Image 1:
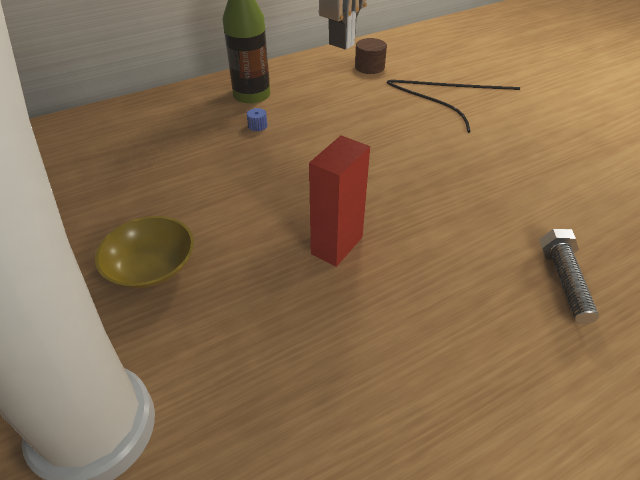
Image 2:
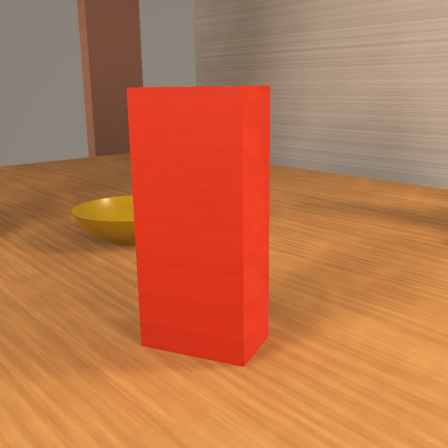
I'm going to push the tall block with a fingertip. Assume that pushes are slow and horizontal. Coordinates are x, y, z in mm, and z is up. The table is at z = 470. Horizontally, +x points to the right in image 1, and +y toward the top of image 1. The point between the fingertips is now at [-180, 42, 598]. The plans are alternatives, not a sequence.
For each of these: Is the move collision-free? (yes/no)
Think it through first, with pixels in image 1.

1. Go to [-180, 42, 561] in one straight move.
Path of the gripper's tip: [341, 44] to [340, 75]
Height above the table: 128 mm to 91 mm
Nothing is in the way.
Answer: yes

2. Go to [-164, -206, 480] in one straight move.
Path of the gripper's tip: [341, 44] to [362, 278]
Height above the table: 128 mm to 10 mm
After 159 mm, a finger hits the tall block at [349, 138].
Answer: no

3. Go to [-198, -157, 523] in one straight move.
Path of the gripper's tip: [341, 44] to [326, 211]
Height above the table: 128 mm to 53 mm
After 163 mm, a finger hits the tall block at [340, 141].
Answer: no
